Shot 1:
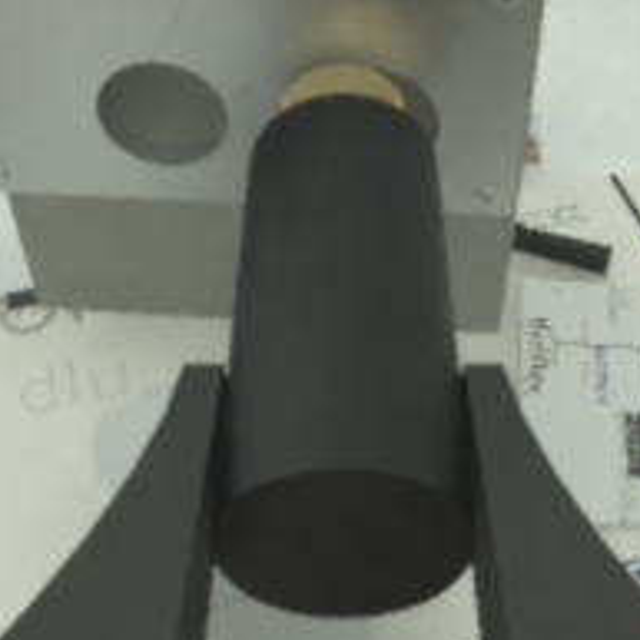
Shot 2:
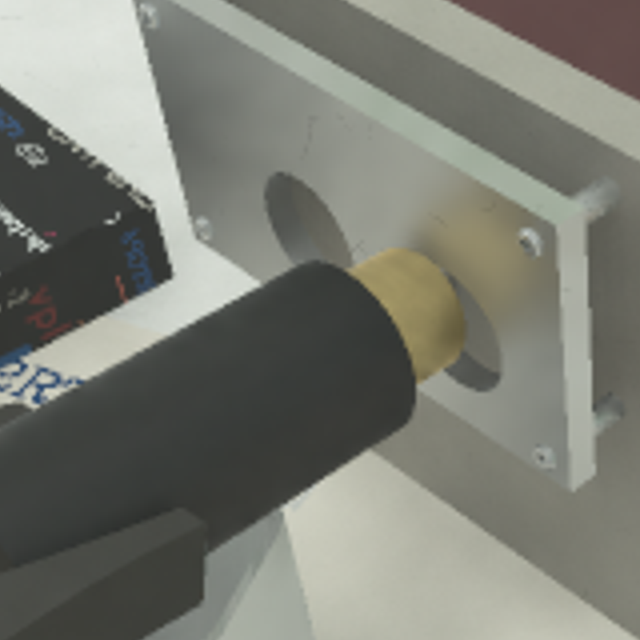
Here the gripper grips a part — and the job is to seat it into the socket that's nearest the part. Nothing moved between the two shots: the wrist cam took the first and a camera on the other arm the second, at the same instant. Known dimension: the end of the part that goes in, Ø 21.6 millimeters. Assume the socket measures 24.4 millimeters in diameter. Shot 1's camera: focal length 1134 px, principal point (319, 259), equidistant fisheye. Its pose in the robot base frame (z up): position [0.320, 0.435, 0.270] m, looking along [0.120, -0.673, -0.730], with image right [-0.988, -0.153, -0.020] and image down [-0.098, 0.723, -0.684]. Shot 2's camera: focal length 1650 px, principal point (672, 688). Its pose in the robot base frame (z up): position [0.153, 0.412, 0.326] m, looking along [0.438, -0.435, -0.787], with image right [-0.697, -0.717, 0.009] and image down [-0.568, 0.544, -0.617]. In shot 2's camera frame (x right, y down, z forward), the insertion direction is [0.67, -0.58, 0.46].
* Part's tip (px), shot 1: (343, 114)
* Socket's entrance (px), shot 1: (370, 123)
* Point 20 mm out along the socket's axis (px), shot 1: (363, 202)
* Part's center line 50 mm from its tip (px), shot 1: (343, 313)
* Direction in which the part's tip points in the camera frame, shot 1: [0.02, -0.65, 0.76]
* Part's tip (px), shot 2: (421, 305)
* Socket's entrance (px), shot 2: (452, 328)
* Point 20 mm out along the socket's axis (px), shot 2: (364, 386)
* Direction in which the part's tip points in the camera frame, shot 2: [0.61, -0.55, 0.57]
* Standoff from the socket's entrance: 2.3 mm
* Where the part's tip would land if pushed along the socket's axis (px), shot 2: (431, 299)
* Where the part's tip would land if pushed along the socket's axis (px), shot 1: (344, 105)
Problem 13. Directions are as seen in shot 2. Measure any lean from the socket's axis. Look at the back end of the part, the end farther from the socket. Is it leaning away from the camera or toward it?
Toward it
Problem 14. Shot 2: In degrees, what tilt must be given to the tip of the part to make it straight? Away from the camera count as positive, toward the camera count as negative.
-7.5°
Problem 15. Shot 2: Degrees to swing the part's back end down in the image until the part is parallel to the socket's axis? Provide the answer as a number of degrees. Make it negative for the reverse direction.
1.2
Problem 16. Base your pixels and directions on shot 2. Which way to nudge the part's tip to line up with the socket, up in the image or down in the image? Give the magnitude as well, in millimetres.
Down, 6.0 mm
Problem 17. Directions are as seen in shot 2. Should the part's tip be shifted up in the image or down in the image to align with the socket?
Down
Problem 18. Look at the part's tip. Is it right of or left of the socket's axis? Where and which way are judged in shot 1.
Left
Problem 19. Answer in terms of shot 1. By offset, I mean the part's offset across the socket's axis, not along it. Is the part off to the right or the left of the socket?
It's off to the left.
